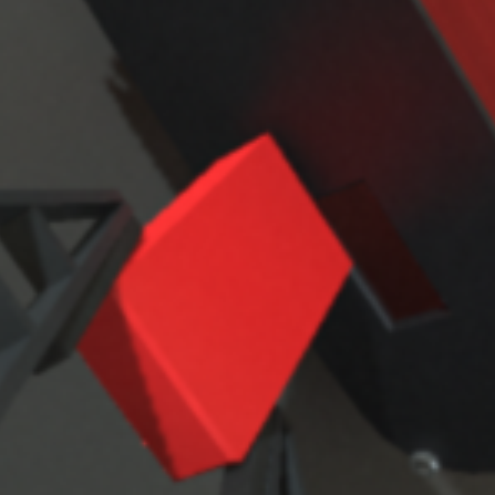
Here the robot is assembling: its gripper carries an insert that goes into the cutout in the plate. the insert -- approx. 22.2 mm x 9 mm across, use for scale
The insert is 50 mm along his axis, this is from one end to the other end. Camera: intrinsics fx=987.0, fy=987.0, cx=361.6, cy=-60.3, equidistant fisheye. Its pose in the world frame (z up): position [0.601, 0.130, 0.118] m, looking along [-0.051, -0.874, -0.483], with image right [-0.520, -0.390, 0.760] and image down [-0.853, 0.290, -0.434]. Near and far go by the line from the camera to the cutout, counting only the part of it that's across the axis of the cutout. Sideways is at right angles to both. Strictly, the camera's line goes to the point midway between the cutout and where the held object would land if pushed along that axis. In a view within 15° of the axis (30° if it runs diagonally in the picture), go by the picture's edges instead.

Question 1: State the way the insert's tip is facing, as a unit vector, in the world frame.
[-0.06, -0.97, -0.25]

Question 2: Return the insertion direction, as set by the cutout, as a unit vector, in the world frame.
[0.00, -1.00, 0.00]

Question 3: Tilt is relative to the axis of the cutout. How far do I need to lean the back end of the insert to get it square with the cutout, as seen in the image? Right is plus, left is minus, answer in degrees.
-3°

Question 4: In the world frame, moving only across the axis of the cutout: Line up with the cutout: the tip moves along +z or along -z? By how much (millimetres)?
+z, 6.6 mm

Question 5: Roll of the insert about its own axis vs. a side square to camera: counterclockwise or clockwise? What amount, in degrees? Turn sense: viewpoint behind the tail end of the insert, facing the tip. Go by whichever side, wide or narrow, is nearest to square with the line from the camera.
Clockwise, 22°

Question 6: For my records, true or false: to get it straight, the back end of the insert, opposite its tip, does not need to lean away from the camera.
False

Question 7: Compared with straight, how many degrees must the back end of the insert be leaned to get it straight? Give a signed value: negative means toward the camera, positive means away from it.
+15°
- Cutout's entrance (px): (377, 259)
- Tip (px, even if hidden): (286, 211)
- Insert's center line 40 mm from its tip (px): (178, 346)
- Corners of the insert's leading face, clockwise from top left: (226, 161), (268, 138), (347, 259), (304, 280)
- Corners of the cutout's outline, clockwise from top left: (308, 204), (362, 183), (446, 312), (391, 328)
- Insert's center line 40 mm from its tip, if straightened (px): (128, 384)
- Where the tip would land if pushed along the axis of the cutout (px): (296, 200)
